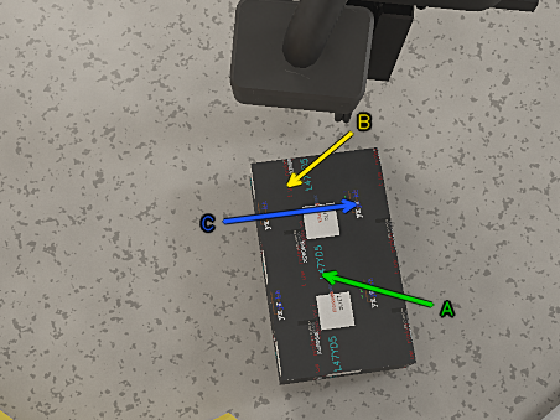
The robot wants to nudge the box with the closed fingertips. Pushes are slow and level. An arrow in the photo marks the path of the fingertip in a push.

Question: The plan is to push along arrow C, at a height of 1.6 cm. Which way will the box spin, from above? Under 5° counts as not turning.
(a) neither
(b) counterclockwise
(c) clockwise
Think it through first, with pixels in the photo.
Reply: The push goes from (224, 221) to (353, 204).
In the photo, it goes mostly right.
The center of mass is at (328, 266).
The push's line passes above the center of mass.
Pushing right, above the center of mass, turns it clockwise.
Answer: c
